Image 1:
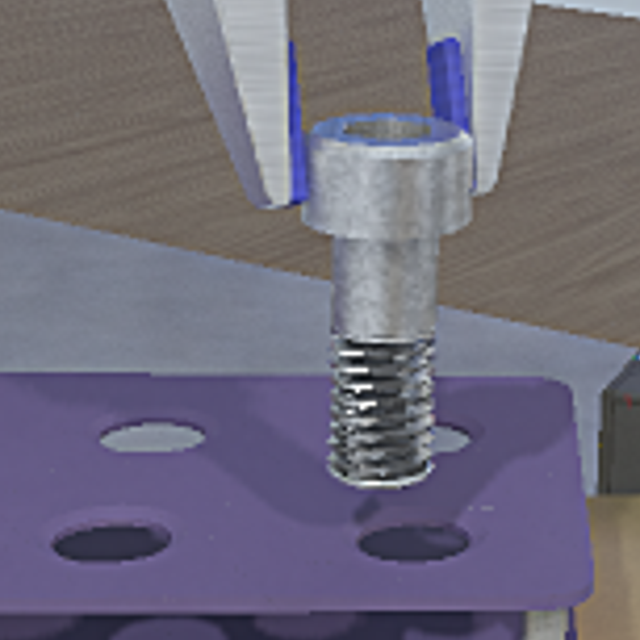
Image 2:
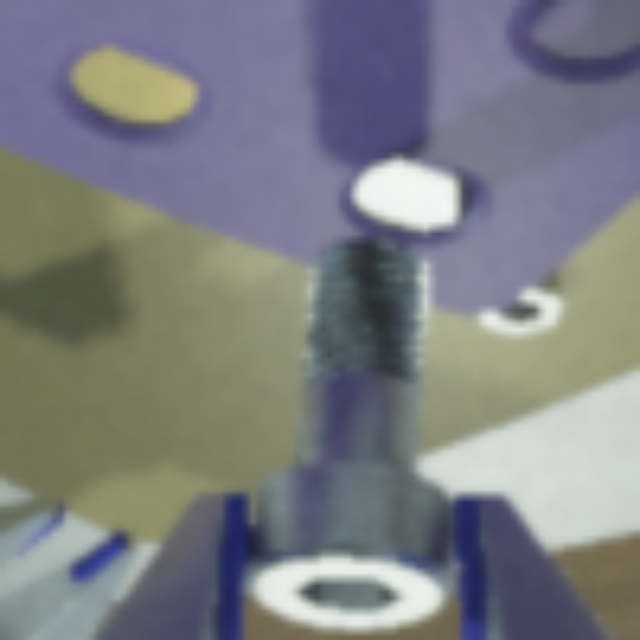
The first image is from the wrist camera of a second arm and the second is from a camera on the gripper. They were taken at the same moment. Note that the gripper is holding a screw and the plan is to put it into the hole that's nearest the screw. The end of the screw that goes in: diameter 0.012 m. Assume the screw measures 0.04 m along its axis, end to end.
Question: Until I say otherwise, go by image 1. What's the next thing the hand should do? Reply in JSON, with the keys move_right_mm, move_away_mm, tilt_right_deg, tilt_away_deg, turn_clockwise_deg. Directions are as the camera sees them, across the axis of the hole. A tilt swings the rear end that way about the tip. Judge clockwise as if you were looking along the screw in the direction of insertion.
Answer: {"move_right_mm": 4.0, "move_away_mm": 2.4, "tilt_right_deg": 0, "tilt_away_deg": 0, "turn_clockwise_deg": 0}
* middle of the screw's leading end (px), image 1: (380, 471)
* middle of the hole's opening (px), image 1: (413, 532)
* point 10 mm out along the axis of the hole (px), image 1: (416, 450)
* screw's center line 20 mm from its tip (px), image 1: (384, 301)
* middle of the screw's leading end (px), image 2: (369, 265)
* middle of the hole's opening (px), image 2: (416, 204)
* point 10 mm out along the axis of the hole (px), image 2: (413, 277)
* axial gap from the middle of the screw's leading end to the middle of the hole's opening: 8 mm
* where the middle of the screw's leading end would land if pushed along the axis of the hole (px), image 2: (373, 204)
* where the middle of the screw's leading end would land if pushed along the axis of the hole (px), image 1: (378, 541)
